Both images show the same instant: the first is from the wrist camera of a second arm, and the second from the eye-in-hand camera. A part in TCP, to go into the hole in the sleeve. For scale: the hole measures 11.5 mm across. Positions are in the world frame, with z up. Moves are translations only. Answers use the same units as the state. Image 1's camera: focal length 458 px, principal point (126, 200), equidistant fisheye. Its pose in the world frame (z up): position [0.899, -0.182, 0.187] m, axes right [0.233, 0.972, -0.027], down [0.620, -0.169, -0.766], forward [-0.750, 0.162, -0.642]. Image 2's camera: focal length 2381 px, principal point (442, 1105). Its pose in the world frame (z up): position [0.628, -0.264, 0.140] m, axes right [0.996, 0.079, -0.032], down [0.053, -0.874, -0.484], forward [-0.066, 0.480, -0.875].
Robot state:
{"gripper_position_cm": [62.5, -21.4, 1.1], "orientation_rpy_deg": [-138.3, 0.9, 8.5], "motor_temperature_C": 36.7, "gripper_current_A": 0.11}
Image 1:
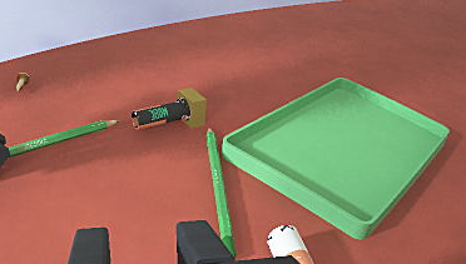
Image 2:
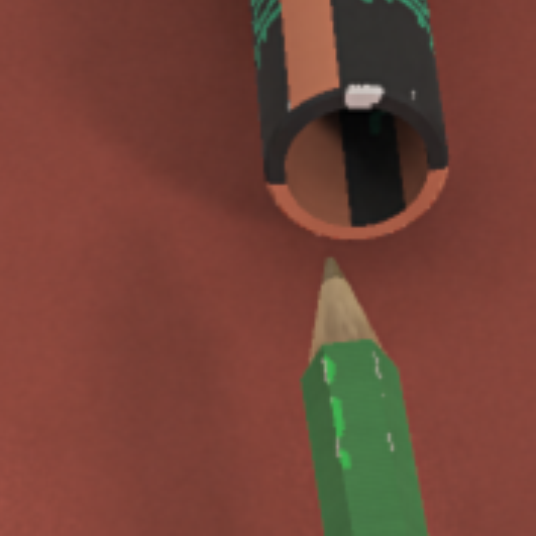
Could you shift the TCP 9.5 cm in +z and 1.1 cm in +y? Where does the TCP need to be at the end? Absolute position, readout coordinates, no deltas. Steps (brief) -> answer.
Now at [62.5, -21.4, 1.1]
Move by [0.0, 1.1, 9.5]
x: 62.5 + 0.0 = 62.5
y: -21.4 + 1.1 = -20.3
z: 1.1 + 9.5 = 10.6
Answer: [62.5, -20.3, 10.6]

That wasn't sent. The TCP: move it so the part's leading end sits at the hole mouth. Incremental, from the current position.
[0.1, 1.2, -0.1]
